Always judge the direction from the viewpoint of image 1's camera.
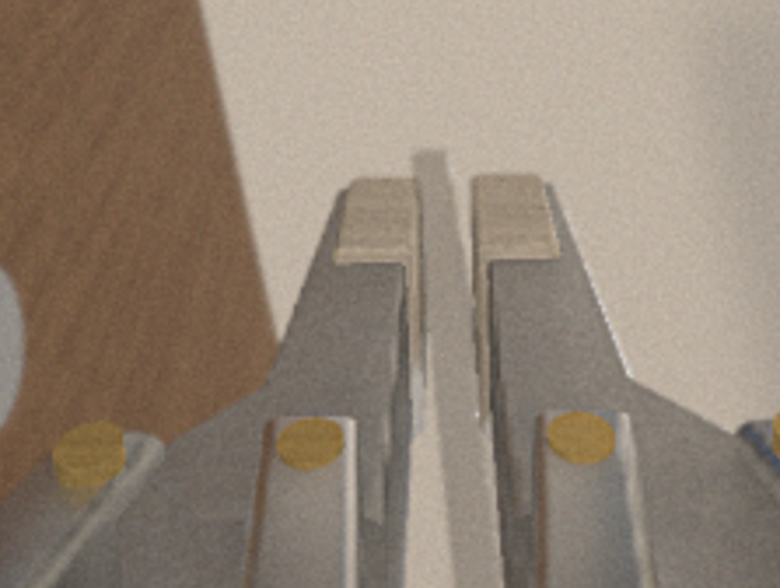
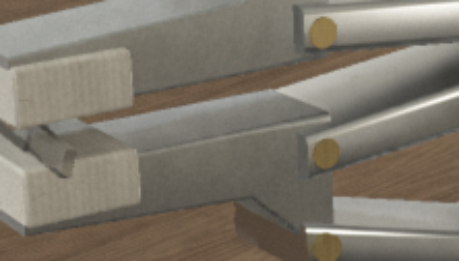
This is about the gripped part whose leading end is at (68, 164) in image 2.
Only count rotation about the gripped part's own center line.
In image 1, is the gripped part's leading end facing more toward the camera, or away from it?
Toward
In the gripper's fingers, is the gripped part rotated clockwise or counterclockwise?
Clockwise
